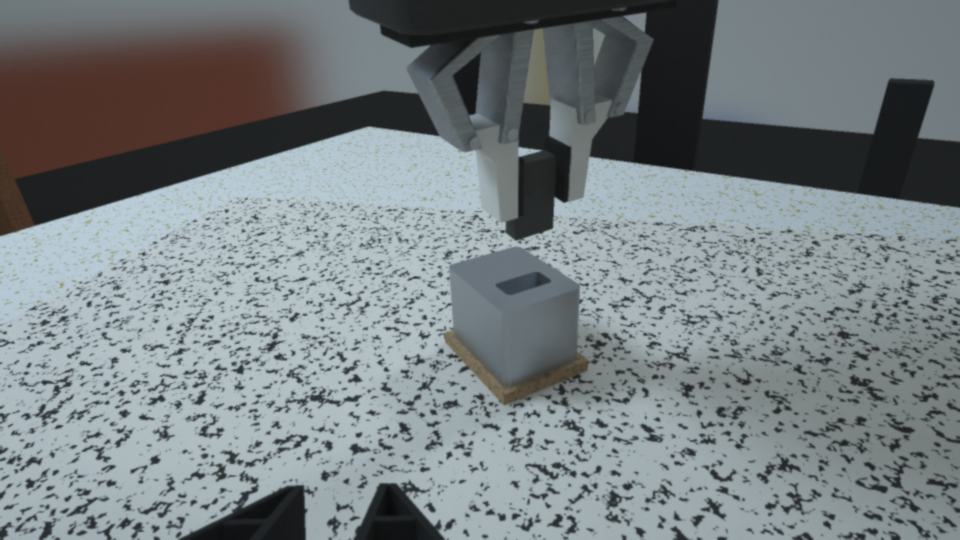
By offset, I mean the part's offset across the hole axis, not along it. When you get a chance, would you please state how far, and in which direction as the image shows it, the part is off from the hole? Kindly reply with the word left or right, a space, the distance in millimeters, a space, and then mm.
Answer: right 2.6 mm
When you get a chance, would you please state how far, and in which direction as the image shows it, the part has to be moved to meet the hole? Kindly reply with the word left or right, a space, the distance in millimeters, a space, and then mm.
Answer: left 2.6 mm
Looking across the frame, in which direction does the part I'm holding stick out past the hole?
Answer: To the right.
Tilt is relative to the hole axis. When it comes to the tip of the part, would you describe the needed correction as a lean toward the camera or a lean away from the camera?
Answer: Toward
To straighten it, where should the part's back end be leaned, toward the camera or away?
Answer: It should be leaned away from the camera.
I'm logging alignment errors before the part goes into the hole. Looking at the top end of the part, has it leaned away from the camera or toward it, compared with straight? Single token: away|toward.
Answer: toward
